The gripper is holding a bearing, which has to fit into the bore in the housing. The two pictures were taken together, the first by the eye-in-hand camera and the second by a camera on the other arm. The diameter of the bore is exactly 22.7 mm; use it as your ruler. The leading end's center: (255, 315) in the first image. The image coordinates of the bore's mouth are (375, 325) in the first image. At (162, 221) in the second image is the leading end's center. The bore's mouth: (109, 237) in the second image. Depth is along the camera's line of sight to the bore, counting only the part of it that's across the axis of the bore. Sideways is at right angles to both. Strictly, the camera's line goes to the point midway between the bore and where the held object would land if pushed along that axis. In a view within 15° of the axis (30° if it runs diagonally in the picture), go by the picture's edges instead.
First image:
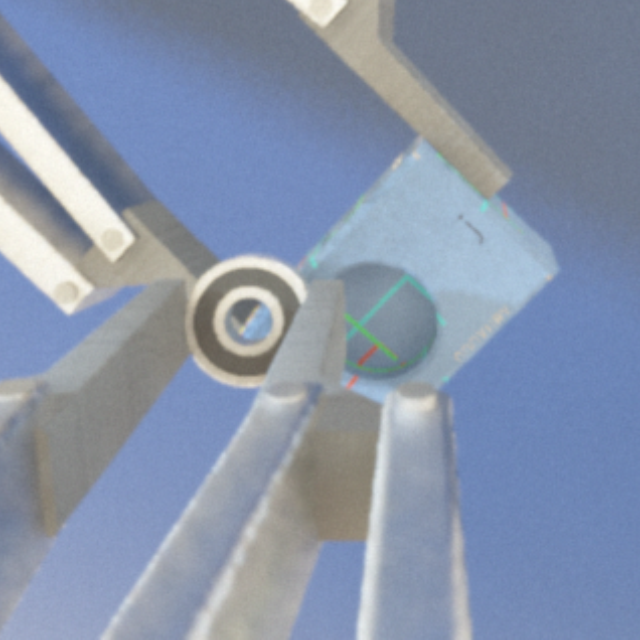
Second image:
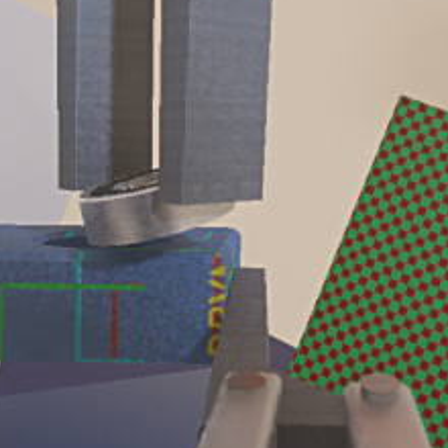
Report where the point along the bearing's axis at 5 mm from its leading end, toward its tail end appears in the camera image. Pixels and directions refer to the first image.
(250, 320)
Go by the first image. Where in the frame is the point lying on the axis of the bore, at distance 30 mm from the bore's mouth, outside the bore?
(355, 405)
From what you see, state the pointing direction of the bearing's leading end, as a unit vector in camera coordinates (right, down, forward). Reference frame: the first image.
[-0.05, 0.04, 1.00]
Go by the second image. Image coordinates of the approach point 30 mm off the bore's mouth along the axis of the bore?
(112, 57)
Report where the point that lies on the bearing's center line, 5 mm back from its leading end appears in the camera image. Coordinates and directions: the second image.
(154, 188)
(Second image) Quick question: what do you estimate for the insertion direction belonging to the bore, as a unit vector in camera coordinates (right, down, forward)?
[-0.01, 1.00, -0.01]
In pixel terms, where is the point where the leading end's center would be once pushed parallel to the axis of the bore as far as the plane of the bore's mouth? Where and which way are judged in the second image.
(162, 255)
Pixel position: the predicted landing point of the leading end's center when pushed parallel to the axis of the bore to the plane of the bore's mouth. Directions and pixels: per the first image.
(261, 305)
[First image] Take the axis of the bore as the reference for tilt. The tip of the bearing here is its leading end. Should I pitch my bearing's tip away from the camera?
No.
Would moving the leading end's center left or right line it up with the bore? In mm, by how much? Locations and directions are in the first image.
right, 20.5 mm
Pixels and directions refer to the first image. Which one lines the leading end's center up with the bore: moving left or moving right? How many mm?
right, 20.5 mm
